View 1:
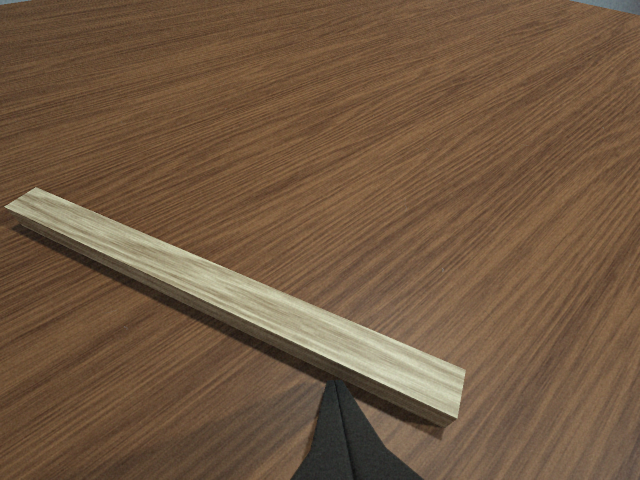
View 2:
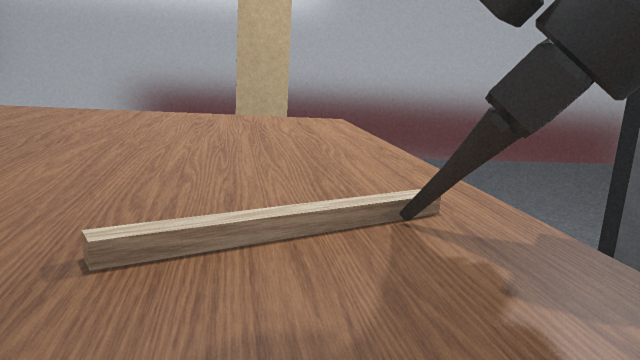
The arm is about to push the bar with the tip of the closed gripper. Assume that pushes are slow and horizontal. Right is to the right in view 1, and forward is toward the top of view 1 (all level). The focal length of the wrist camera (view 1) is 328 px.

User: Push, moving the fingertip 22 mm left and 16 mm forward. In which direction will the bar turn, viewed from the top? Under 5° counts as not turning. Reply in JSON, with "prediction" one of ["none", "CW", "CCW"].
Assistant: {"prediction": "none"}
